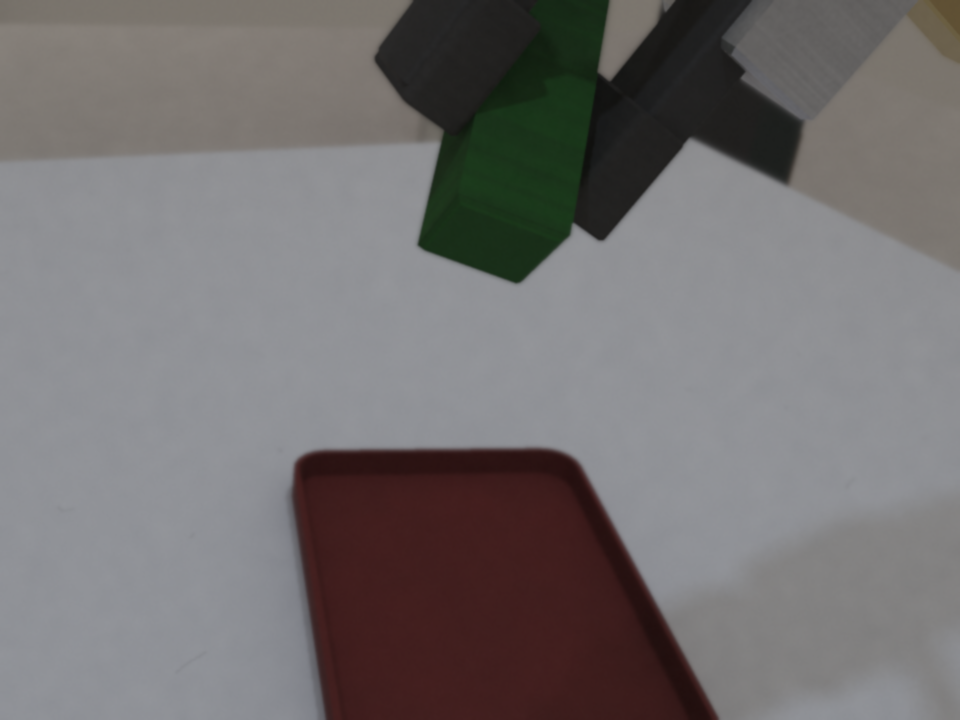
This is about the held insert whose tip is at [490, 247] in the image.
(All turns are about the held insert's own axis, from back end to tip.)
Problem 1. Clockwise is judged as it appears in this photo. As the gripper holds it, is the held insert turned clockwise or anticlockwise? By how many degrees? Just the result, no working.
anticlockwise, 20°

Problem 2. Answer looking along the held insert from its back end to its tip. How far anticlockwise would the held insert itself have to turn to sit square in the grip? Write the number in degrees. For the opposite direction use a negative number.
+20

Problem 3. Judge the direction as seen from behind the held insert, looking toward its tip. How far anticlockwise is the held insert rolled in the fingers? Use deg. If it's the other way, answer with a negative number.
-20
